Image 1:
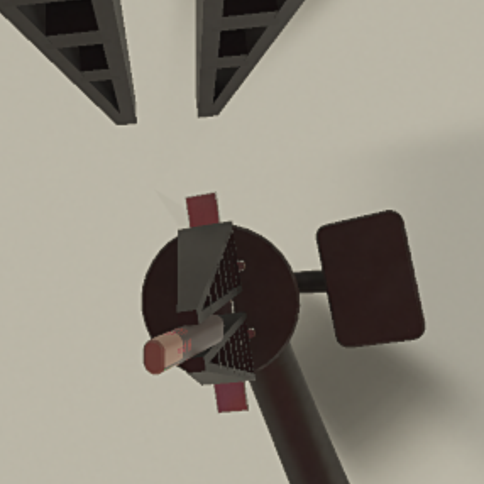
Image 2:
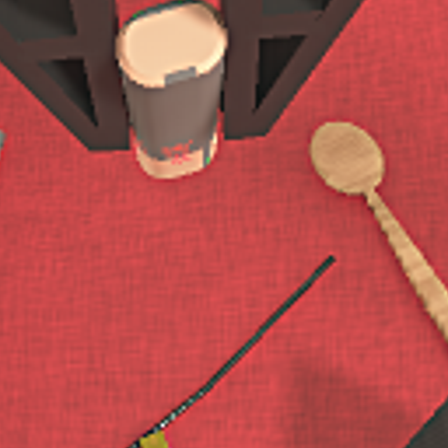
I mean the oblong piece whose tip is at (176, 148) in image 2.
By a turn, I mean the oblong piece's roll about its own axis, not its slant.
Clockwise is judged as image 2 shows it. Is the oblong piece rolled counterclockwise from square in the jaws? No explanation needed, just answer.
yes
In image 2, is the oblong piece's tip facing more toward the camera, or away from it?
away
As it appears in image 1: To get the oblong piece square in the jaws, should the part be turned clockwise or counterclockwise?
counterclockwise
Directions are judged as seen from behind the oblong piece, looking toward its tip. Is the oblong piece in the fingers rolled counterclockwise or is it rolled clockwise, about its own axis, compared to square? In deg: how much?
counterclockwise, 11°
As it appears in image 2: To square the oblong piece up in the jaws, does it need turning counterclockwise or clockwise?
clockwise
